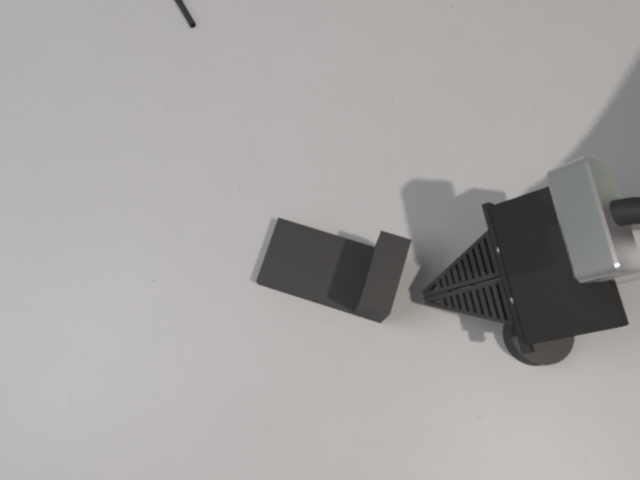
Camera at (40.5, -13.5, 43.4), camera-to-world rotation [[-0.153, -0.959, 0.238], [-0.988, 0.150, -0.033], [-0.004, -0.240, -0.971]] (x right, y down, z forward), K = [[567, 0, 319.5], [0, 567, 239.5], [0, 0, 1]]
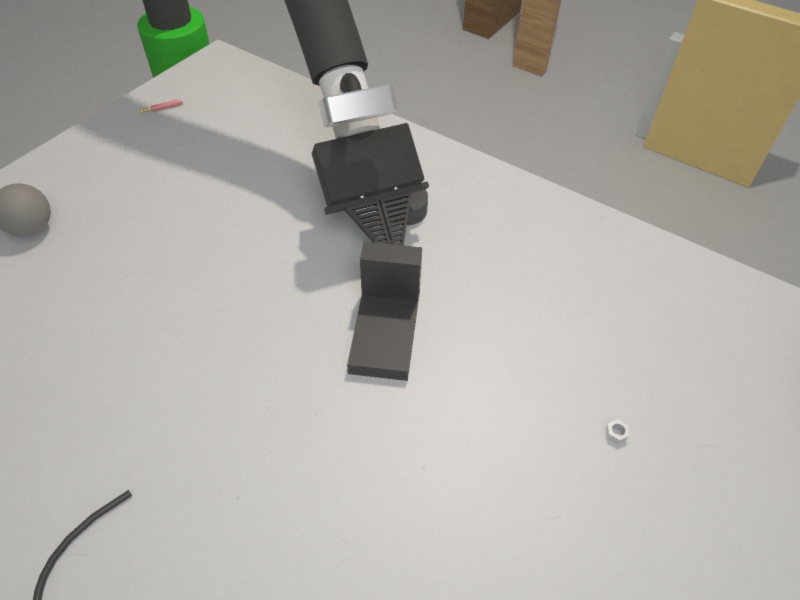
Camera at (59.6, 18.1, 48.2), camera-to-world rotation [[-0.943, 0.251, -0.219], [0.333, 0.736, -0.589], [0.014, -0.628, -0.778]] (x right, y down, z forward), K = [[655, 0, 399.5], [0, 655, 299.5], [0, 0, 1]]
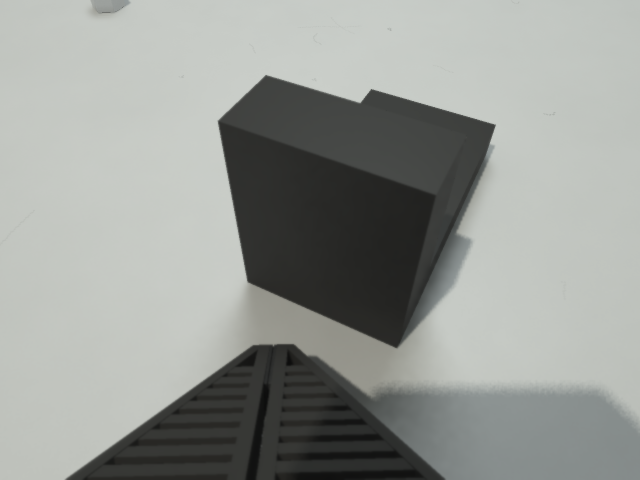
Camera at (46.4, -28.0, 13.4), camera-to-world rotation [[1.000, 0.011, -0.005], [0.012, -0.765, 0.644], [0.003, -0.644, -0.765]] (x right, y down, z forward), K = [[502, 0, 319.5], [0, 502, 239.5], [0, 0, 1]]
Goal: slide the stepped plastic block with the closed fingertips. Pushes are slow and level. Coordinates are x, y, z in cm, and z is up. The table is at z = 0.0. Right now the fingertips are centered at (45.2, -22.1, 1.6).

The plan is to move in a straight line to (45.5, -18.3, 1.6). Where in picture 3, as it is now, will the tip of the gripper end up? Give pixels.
(294, 247)

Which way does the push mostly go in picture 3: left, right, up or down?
up

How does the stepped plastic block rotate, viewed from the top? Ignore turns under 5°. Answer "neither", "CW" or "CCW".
CW
